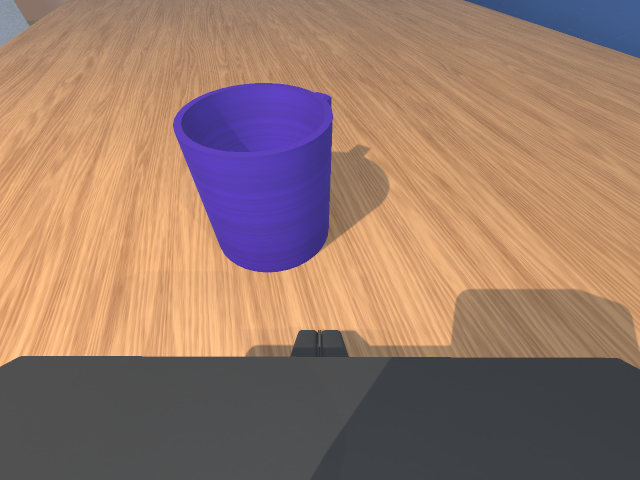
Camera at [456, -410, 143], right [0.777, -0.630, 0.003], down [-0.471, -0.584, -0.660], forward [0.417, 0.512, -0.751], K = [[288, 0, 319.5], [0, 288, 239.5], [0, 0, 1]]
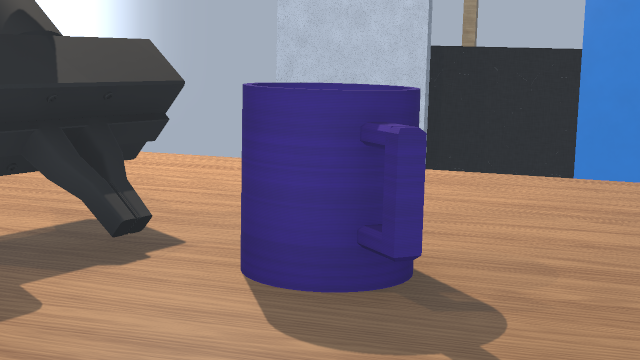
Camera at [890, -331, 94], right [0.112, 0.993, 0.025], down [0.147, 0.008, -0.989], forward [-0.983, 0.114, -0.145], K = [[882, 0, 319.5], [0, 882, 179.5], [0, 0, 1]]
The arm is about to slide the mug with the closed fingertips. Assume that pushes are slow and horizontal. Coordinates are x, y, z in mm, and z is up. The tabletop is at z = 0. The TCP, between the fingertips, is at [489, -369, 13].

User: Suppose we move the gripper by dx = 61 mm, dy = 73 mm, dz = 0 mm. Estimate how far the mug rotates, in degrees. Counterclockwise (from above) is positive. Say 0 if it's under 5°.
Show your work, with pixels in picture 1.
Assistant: The push goes from [319, 342] to [321, 203].
In picture 1, it goes mostly up.
The center of mass is at [273, 183]. Projected to the push's height, it's at [277, 208].
The push's line passes right of the center of mass.
Pushing up, right of the center of mass, turns it counterclockwise.
Answer: 33

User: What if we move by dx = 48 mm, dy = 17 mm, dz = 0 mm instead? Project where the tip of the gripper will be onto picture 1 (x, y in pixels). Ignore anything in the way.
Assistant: [366, 265]

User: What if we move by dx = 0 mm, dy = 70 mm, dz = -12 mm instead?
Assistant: [248, 262]

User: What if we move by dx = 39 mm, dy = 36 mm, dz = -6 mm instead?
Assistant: [333, 259]

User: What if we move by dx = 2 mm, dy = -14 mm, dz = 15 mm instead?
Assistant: [345, 351]

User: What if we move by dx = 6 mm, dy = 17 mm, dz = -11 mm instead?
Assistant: [308, 318]

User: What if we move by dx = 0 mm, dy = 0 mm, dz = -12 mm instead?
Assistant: [319, 351]

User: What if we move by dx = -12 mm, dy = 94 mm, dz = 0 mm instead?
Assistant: [206, 236]
